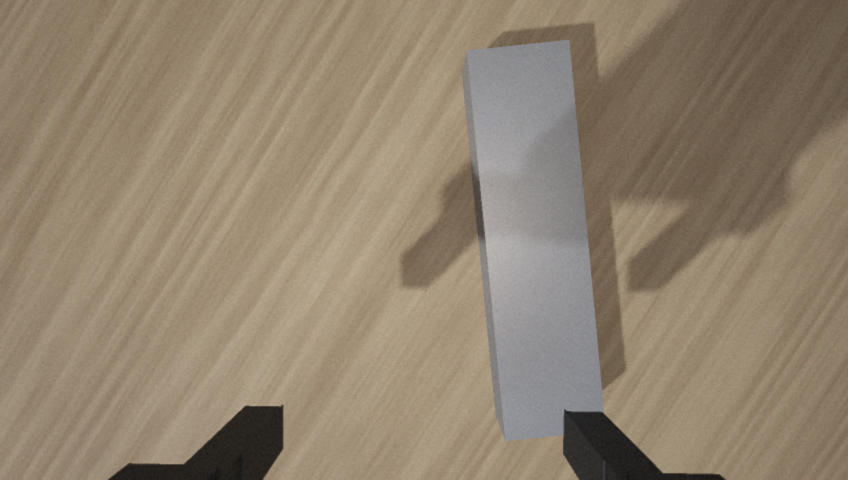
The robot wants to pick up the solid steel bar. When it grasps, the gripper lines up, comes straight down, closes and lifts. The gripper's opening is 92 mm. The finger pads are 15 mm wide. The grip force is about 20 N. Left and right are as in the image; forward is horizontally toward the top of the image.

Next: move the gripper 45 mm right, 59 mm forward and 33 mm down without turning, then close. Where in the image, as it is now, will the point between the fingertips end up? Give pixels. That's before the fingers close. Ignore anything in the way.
(529, 245)

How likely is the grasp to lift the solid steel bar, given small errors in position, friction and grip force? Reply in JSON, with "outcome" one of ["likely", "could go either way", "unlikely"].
{"outcome": "could go either way"}

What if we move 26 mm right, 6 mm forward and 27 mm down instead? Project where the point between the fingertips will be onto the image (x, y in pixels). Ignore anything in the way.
(486, 376)
